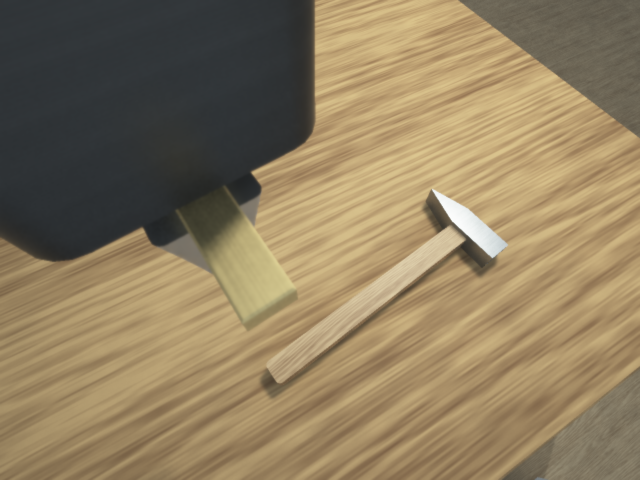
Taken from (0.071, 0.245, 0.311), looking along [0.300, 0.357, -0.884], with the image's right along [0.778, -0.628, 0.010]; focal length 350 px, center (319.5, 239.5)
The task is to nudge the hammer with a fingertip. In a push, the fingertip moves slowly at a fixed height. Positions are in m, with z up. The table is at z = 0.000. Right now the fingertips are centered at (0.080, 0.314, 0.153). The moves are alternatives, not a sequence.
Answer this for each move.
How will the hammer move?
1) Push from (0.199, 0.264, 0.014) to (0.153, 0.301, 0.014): It slides, and turns clockwise by about 10° (seen from above).
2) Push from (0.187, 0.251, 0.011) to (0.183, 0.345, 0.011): It slides, and turns clockwise by about 35° (seen from above).
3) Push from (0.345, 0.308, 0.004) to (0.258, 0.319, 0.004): It slides, and turns counterclockwise by about 40° (seen from above).
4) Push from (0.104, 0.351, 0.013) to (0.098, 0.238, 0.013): It slides, and turns counterclockwise by about 20° (seen from above).
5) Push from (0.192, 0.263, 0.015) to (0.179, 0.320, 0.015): It slides, and turns clockwise by about 25° (seen from above).
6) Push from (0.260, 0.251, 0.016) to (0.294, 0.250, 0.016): It slides, and turns counterclockwise by about 15° (seen from above).
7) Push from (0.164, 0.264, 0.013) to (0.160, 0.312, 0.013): It slides, and turns clockwise by about 15° (seen from above).
